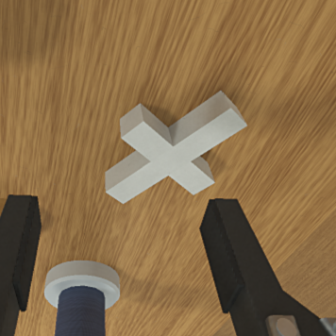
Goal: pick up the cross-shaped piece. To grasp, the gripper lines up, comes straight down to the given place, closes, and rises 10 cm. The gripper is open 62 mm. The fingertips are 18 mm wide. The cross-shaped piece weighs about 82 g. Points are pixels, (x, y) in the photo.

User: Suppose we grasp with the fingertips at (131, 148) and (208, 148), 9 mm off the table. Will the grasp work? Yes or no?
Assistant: Yes
